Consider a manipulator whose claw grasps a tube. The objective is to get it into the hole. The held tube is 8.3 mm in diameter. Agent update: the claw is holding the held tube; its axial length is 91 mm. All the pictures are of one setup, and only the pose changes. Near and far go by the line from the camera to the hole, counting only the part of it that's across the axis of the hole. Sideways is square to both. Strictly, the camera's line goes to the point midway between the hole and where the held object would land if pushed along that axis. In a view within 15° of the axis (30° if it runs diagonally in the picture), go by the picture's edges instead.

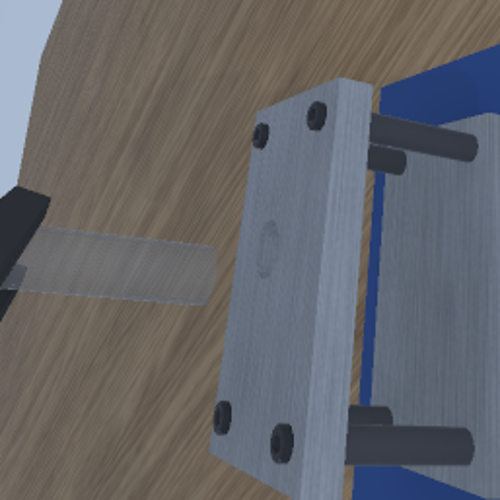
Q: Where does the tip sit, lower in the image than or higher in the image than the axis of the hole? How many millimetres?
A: Lower, 4.8 mm
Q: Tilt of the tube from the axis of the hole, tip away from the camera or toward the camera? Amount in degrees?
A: 0°
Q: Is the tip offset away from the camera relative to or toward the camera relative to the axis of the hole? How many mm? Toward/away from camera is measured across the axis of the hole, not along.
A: Toward, 5.9 mm
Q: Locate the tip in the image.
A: (206, 275)

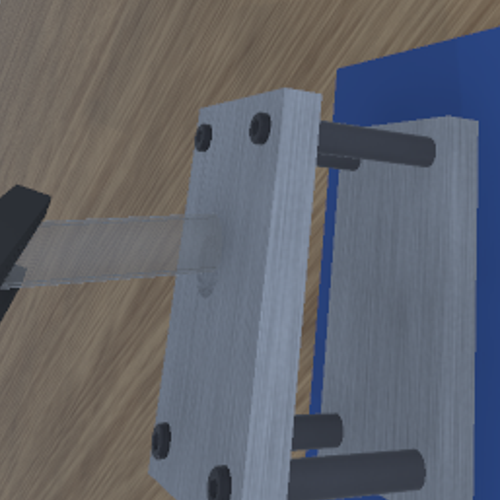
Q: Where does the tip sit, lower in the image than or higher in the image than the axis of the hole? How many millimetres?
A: Higher, 3.3 mm
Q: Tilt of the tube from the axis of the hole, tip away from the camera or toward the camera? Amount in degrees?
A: Toward, 5°
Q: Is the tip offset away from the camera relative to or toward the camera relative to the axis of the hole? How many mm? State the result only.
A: Toward, 3.1 mm
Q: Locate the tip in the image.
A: (214, 242)

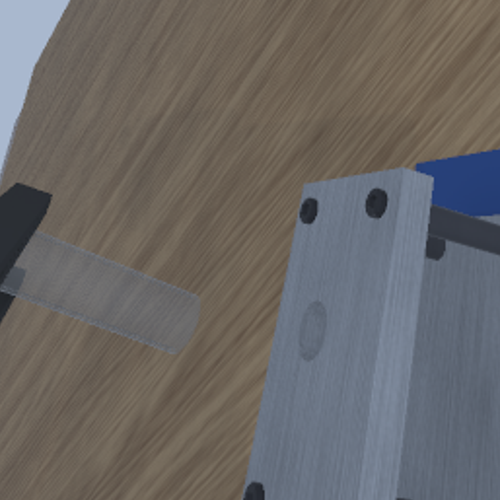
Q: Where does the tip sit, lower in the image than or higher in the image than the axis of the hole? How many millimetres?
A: Lower, 2.7 mm
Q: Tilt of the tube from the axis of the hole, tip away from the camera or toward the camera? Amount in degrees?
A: Away, 4°
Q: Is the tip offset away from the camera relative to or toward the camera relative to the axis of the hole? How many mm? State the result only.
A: Toward, 3.2 mm
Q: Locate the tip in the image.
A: (184, 323)

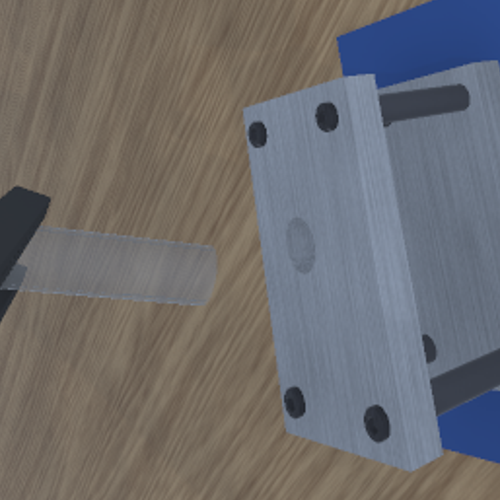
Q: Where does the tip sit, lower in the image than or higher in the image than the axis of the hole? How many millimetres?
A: Lower, 0.8 mm
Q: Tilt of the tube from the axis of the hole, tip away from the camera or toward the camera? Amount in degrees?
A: Toward, 5°
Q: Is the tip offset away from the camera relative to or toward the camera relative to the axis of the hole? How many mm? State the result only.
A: Toward, 4.1 mm
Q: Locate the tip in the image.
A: (206, 275)

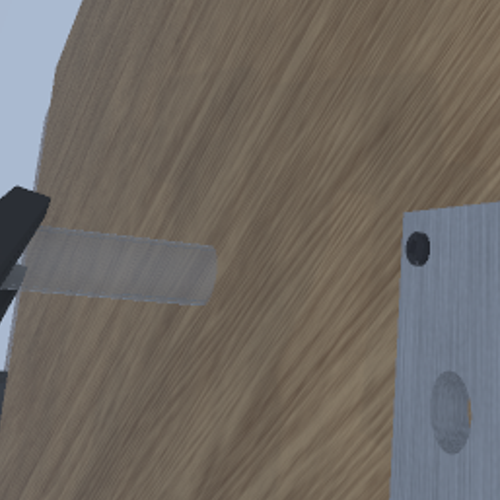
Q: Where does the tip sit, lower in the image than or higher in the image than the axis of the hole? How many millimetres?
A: Higher, 14.6 mm
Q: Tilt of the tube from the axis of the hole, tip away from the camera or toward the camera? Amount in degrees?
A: 0°
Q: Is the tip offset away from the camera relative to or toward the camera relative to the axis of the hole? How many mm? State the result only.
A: Away, 26.6 mm
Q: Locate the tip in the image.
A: (206, 275)

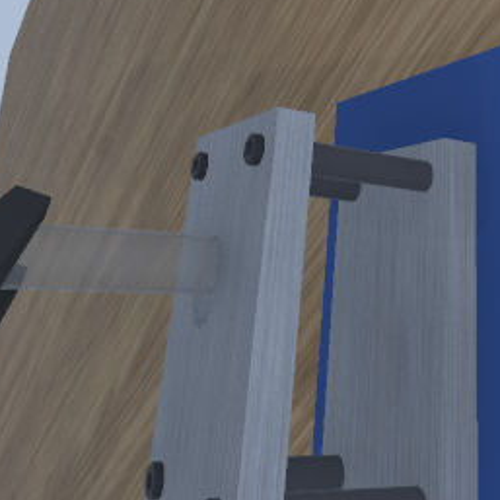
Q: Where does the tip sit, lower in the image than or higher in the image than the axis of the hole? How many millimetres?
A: Higher, 4.1 mm
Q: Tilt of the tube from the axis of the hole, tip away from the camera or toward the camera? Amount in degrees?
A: Toward, 7°
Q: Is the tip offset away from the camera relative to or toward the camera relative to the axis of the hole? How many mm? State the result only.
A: Toward, 4.6 mm
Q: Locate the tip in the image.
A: (212, 264)

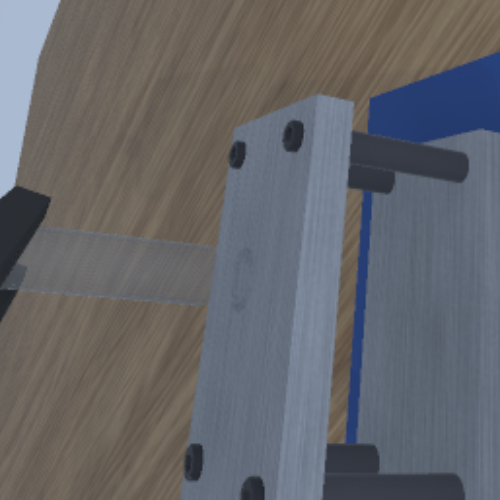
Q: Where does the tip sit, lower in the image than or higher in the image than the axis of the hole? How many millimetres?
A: 0.0 mm
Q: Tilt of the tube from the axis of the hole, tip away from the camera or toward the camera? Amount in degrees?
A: 0°
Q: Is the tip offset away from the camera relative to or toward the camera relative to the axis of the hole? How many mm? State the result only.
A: 0.0 mm
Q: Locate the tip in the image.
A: (206, 275)

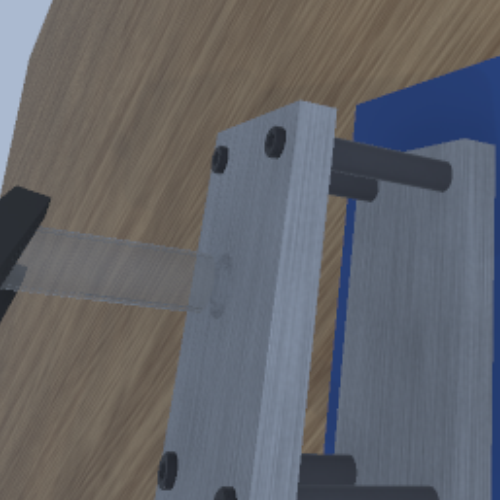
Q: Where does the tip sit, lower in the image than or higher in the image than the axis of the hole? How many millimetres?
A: Higher, 0.1 mm
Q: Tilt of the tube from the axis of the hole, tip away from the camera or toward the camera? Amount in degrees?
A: Away, 1°
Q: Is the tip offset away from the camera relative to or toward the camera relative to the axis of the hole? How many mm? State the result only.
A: 0.0 mm
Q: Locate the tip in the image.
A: (203, 282)
